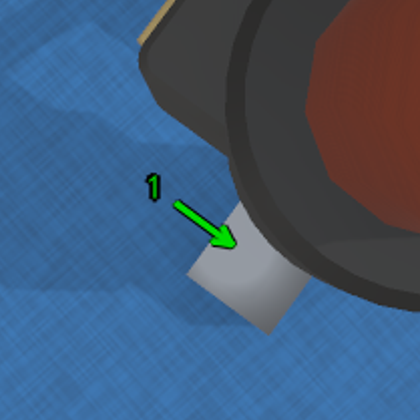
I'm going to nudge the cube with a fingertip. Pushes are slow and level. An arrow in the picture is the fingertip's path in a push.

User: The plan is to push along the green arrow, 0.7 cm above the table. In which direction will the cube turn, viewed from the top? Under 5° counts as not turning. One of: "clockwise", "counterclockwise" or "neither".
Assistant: neither

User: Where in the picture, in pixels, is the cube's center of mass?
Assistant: [256, 262]

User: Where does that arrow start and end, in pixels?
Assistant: From [177, 204] to [231, 244]
